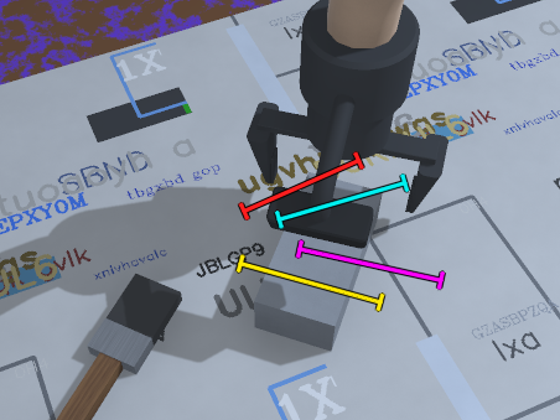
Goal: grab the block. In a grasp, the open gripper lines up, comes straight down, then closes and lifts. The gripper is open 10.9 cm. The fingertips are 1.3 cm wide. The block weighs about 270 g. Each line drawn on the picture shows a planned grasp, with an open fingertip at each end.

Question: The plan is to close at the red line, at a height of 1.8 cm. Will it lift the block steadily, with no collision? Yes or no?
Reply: No
